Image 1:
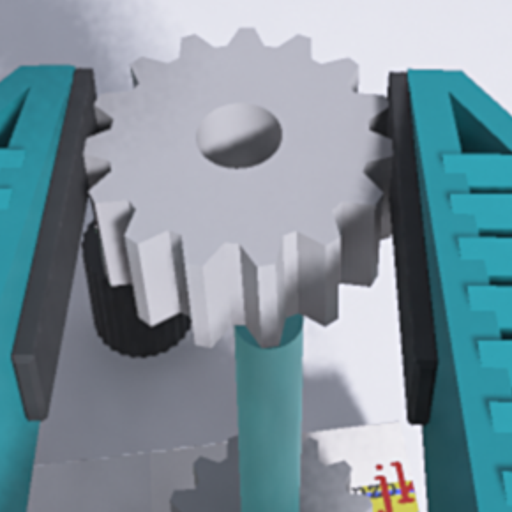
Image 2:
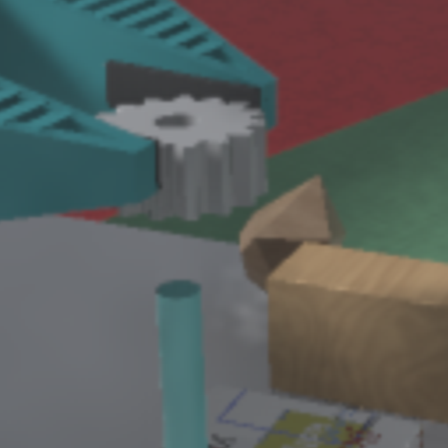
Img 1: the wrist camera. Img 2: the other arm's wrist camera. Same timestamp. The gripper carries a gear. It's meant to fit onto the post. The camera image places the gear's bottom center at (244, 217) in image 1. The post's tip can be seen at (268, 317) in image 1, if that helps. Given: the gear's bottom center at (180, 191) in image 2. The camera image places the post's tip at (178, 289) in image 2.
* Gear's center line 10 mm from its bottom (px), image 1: (240, 148)
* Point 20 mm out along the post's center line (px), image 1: (268, 192)
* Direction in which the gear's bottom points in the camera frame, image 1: [0.02, 0.76, 0.64]
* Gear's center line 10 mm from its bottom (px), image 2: (177, 131)
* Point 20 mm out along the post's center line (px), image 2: (172, 175)
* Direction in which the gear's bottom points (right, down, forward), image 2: [0.04, 0.92, 0.38]
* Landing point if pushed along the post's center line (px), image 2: (185, 284)
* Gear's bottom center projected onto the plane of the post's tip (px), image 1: (247, 319)
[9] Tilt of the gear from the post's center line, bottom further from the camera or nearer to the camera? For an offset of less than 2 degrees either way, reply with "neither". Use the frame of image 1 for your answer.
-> neither
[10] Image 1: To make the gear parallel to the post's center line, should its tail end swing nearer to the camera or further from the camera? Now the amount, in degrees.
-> Further, 1.1 degrees
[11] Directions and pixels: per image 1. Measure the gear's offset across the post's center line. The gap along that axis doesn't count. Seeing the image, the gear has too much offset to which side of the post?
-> The left
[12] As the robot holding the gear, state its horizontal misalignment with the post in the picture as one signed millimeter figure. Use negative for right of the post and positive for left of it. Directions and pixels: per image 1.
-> +2.2 mm
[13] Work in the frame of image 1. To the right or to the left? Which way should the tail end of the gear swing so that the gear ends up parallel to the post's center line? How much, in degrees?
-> Right, 1.5 degrees
